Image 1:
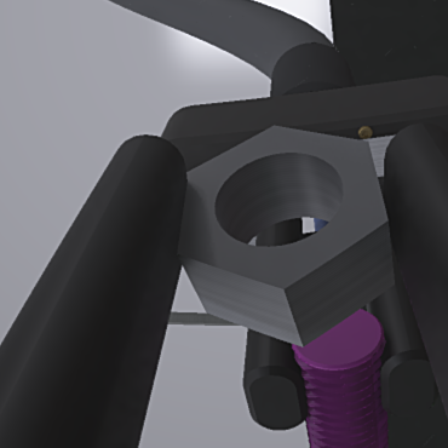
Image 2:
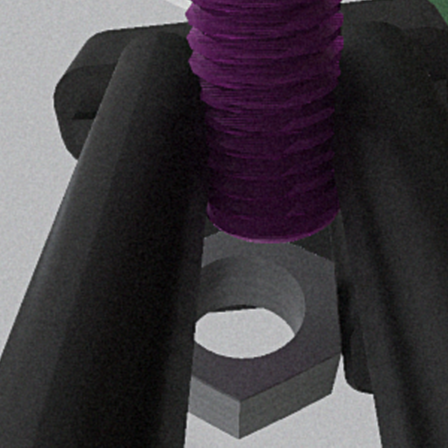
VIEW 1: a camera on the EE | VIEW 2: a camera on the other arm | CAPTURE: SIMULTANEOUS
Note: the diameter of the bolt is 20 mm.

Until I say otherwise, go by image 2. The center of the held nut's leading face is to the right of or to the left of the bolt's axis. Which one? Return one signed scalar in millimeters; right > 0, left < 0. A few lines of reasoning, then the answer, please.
Leading end at [242, 304], bolt at [273, 203]
Gap along the axis ≈ 26.2 mm
Pushed straight on, it lands at [233, 180]
Its miss has a component of 38.8 px left
Scale that way ≈ 6.96 px/mm
Offset = 38.8 / 6.96 = 5.6 mm
Answer: -5.6
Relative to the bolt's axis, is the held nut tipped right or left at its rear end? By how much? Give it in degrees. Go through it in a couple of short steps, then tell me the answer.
Leading end at [242, 304]
10 mm back along its center line: [241, 332]
If it were straight, that would be at [245, 343]
The difference has a component of 3.2 px left
At about 5.75 px/mm, that's 3.2 / 5.75 = 0.6 mm
Its rear end leans asin(0.6 / 10) = 3° that way, so its leading end points right
Answer: left, 3 degrees
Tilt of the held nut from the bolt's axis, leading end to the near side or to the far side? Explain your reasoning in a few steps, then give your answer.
Leading end at [242, 304]
10 mm back along its center line: [241, 332]
If it were straight, that would be at [245, 343]
The difference has a component of 9.7 px to the far side
At about 3.95 px/mm, that's 9.7 / 3.95 = 2.5 mm
Its rear end leans asin(2.5 / 10) = 14° that way, so its leading end points to the near side
Answer: near side
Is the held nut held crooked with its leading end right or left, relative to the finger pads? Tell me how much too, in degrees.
right, 9 degrees
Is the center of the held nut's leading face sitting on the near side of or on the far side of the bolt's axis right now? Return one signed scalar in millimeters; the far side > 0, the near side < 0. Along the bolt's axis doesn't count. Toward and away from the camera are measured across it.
6.4
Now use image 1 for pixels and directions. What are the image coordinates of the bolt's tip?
[337, 334]
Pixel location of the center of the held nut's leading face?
[296, 260]
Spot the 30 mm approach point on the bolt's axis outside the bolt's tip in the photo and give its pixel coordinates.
[325, 220]
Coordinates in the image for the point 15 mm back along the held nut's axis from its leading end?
[280, 204]
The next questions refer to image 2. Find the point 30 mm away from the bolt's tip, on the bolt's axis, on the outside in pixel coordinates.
[278, 344]
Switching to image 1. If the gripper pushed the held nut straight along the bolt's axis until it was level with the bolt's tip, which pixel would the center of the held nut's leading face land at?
[310, 357]
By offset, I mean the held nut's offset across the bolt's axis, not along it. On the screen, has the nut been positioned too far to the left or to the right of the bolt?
It has been positioned too far to the left.
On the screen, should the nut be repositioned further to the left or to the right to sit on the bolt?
It should be repositioned further to the right.
